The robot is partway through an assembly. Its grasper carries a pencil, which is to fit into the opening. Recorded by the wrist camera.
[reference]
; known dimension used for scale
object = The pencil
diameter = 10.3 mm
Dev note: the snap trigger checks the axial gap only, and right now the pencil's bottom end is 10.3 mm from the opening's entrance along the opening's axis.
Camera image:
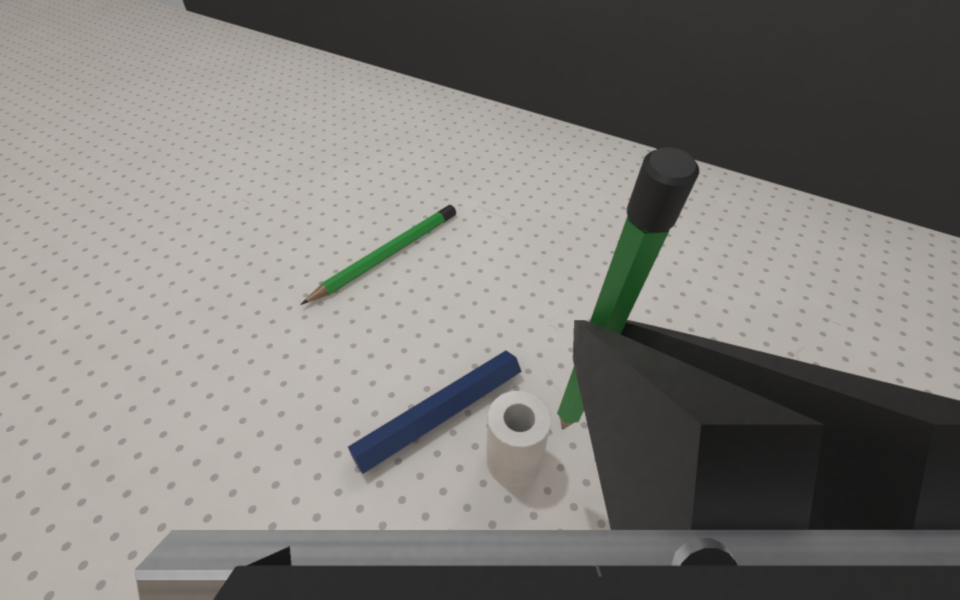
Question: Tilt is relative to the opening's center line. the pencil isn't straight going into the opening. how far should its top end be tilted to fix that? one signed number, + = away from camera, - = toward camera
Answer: +9.2°

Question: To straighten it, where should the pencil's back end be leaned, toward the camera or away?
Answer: It should be leaned away from the camera.

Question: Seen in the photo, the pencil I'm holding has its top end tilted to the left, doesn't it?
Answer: No

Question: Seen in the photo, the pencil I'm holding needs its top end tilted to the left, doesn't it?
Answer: Yes

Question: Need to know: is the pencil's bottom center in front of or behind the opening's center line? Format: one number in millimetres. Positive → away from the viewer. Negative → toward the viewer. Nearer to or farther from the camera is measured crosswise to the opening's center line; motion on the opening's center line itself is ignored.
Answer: -6.6

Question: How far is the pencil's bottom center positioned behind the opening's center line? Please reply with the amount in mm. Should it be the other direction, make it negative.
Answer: -6.6

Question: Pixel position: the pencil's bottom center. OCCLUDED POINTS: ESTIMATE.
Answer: [562, 428]

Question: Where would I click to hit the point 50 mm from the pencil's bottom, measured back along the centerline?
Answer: [583, 379]

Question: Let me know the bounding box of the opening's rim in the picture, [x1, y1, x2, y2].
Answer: [503, 403, 535, 431]

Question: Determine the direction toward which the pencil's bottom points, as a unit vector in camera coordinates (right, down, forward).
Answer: [0.00, 0.56, 0.83]

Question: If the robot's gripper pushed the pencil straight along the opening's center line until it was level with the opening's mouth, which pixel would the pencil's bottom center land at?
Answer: [559, 440]

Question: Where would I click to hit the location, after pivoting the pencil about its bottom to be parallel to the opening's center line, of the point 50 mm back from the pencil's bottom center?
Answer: [581, 358]
